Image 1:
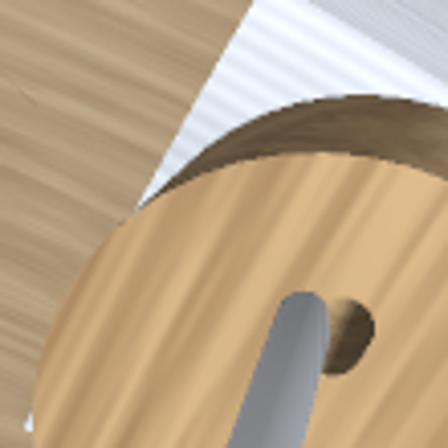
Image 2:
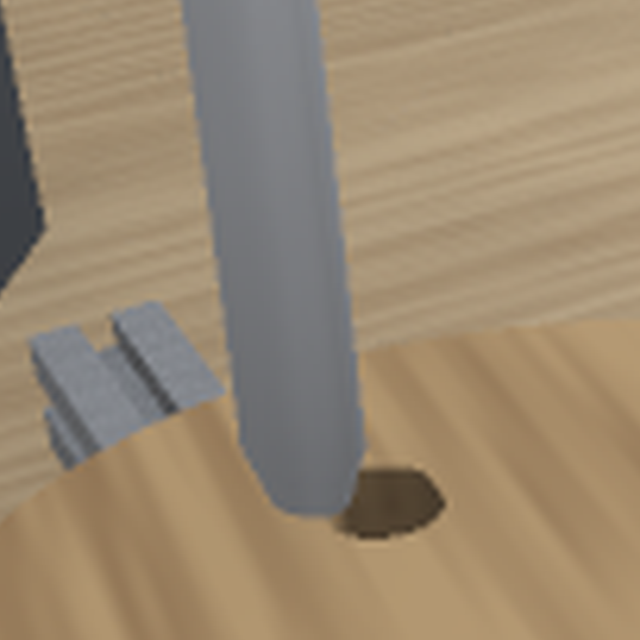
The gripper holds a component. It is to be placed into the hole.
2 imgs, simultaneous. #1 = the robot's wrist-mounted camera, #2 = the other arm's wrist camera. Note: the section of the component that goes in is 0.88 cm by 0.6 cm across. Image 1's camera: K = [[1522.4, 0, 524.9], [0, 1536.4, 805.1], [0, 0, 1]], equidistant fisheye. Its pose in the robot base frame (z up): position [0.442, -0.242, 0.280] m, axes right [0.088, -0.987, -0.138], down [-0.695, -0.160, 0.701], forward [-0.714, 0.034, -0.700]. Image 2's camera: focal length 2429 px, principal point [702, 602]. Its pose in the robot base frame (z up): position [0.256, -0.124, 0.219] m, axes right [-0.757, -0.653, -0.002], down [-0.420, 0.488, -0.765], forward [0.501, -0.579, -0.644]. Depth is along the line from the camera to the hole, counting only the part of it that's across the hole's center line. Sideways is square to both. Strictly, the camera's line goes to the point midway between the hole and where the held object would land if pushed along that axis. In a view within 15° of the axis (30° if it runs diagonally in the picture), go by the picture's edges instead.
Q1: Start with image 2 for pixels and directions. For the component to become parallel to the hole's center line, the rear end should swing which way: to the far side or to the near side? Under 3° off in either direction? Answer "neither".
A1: near side
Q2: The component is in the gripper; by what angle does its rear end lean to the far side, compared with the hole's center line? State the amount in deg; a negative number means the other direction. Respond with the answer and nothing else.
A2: 4
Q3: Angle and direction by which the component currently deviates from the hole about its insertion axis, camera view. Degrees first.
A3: 31° counterclockwise
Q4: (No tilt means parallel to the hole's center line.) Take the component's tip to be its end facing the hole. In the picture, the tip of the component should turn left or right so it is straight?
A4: right
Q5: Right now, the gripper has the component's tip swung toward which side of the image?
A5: Left
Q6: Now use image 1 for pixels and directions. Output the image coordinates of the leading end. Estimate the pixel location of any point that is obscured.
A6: [306, 317]
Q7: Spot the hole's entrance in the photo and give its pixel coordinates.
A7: [337, 337]
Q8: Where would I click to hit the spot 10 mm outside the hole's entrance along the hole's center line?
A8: [324, 365]
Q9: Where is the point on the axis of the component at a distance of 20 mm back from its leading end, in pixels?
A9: [289, 371]
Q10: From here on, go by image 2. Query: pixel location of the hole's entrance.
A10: [380, 501]
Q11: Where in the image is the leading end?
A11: [310, 504]
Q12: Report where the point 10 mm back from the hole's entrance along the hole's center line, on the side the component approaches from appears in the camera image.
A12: [359, 360]
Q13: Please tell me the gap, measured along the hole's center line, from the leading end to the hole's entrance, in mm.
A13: 0.7
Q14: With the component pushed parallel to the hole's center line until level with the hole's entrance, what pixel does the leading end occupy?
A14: [312, 514]
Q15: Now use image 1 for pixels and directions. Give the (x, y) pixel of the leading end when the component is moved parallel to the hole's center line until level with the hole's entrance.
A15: [307, 315]
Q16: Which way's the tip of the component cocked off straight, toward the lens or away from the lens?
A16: Away
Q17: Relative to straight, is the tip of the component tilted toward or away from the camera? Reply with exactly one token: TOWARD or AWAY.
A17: AWAY
